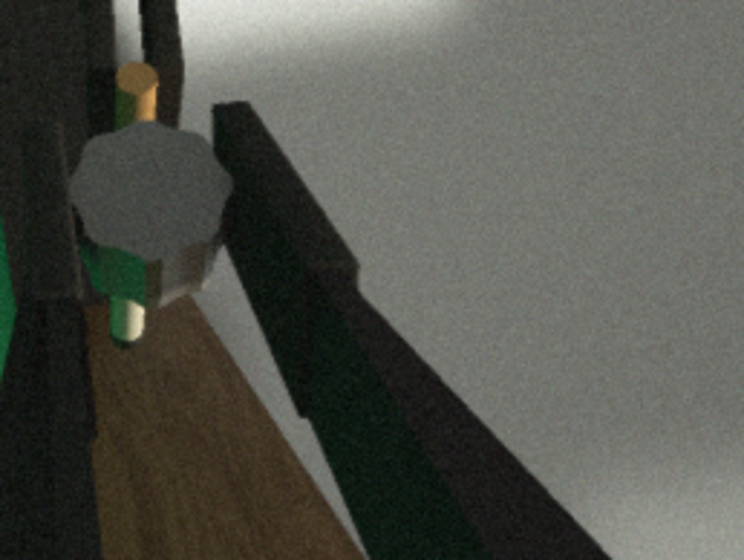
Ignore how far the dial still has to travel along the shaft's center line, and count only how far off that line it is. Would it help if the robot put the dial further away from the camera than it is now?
Yes

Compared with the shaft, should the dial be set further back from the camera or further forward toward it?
Further back

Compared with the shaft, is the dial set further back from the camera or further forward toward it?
Further forward

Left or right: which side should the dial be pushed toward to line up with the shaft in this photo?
left

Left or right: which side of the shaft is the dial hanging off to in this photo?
right

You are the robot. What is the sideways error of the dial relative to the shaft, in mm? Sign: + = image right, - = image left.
+3 mm
